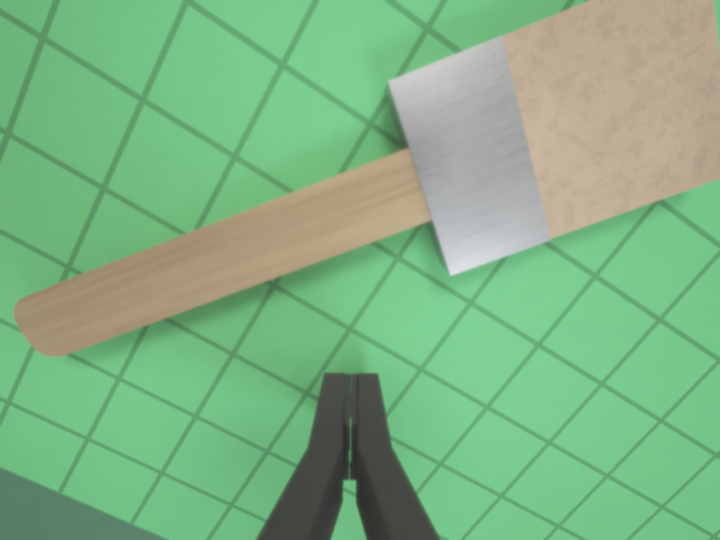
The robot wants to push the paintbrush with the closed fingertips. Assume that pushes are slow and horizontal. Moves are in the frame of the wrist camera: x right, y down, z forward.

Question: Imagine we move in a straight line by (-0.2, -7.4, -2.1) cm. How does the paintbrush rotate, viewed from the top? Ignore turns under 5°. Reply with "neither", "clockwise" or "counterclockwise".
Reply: clockwise

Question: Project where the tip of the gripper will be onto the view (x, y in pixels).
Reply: (339, 126)

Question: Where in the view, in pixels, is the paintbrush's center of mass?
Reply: (415, 184)

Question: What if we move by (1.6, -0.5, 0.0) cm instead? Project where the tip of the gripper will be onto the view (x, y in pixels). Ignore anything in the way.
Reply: (405, 385)

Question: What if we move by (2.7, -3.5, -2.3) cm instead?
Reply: (461, 287)
